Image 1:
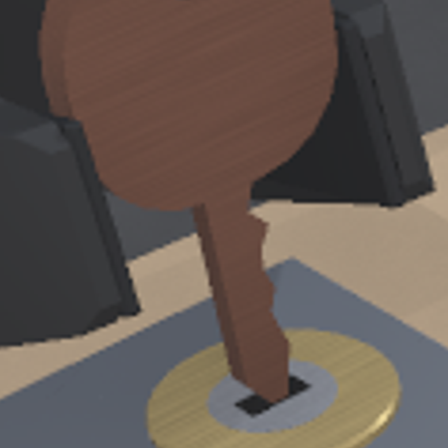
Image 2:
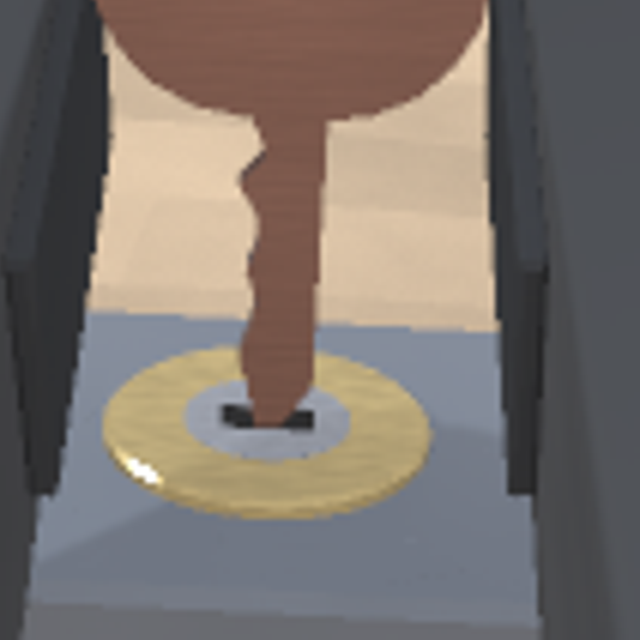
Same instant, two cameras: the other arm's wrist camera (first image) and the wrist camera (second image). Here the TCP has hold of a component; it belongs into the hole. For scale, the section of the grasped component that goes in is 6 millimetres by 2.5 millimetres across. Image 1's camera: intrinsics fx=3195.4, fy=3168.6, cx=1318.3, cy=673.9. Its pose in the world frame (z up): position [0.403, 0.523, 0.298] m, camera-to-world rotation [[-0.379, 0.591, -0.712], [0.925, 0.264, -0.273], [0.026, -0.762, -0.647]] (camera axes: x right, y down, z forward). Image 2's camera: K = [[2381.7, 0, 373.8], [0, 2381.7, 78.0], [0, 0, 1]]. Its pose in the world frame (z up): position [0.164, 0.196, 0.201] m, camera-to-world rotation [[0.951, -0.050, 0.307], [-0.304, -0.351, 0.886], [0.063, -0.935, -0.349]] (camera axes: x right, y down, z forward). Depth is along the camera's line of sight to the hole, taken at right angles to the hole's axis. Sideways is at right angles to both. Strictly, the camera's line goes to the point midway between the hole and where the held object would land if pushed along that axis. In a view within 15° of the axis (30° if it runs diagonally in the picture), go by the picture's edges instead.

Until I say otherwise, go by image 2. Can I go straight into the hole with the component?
Yes. It's lined up and straight, so slide it straight in.
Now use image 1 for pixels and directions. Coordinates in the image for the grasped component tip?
(272, 394)
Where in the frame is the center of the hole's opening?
(272, 395)
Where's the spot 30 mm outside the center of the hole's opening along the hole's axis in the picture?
(210, 122)
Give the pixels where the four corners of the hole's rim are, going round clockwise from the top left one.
(232, 404), (291, 374), (312, 387), (253, 417)
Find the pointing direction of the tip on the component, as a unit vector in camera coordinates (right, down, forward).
[-0.03, 0.76, 0.65]
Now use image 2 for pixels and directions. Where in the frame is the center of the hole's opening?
(267, 418)
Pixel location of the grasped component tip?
(267, 416)
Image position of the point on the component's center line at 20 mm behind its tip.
(281, 158)
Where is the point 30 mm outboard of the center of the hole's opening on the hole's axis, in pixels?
(288, 23)
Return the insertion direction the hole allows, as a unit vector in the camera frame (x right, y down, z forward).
[-0.06, 0.94, 0.35]
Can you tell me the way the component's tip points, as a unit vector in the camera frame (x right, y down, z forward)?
[-0.06, 0.93, 0.35]
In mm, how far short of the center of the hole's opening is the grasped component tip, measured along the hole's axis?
0.2 mm
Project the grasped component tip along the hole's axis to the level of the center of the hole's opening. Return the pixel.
(267, 418)
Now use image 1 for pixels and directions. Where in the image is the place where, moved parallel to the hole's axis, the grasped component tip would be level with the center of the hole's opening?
(272, 395)
